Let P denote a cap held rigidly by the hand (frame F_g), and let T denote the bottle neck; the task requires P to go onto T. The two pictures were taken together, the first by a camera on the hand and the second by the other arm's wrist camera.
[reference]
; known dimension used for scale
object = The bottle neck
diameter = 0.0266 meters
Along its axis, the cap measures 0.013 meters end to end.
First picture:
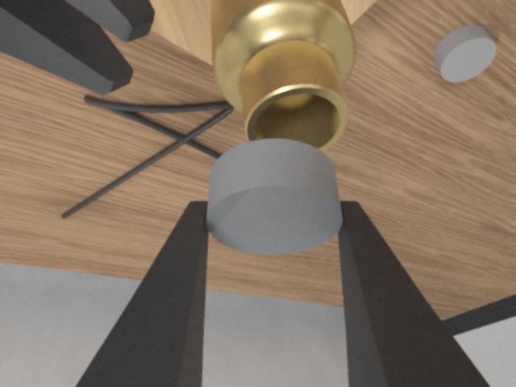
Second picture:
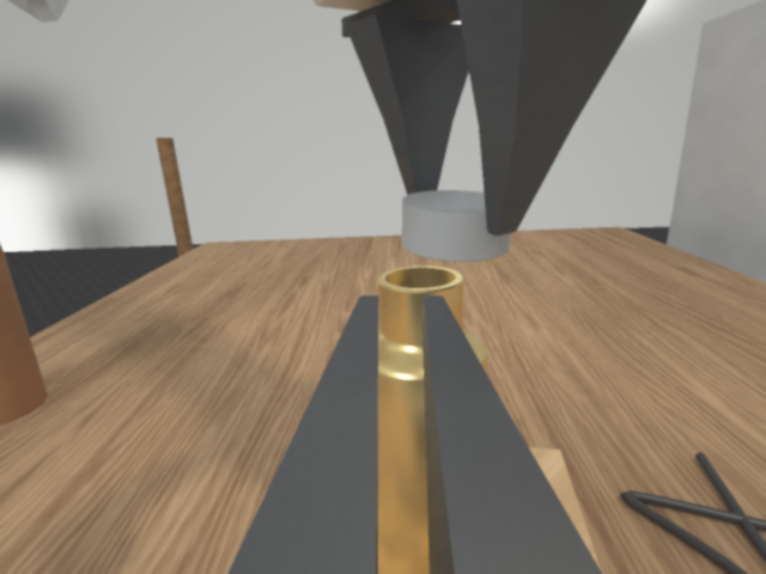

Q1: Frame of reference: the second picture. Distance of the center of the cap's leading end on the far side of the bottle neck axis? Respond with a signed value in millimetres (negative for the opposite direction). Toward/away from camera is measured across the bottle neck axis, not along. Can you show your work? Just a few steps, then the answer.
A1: The second picture: leading end at [454, 244], bottle neck at [420, 277]
The first picture: leading end at [272, 180], bottle neck at [297, 127]
Let g be the gap along the axis, d the offset away from the second picture's camera, and s the offset to the right in the second picture
s ≈ 10.4 mm
In the second picture it looks 9.5 mm out along the axis: 0.96 g + 0.3 d - 0.01 s = 9.5
In the first picture it looks -8.7 mm across the axis (right is positive): 0.64 d - 0.77 s = -8.7
Solving: g = 10.3 mm, d = -1.1 mm
So: -1.1
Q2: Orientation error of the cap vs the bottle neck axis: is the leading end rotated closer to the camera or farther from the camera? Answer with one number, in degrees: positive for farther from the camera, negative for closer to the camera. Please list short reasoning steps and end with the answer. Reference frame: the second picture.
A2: If it were straight, the cap would be seen about 77° from end-on
It's seen about 73° from end-on
Its rear end leans 77 - 73 = 4° closer to the camera, so its leading end points farther from the camera
So: +4
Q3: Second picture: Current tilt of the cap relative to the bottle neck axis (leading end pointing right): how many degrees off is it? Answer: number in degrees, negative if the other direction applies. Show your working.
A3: Leading end at [454, 244]
10 mm back along its center line: [456, 211]
If it were straight, that would be at [454, 210]
The difference has a component of 1.9 px right
At about 3.5 px/mm, that's 1.9 / 3.5 = 0.5 mm
Its rear end leans asin(0.5 / 10) = 3° that way, so its leading end points left
So: -3
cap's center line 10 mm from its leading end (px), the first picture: [273, 214]
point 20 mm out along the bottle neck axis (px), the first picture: [310, 191]
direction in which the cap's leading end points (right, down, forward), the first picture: [0.00, -0.82, 0.57]
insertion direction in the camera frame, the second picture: [0.04, 0.95, 0.31]
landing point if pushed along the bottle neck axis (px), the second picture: [454, 278]
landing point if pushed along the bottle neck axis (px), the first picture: [268, 149]
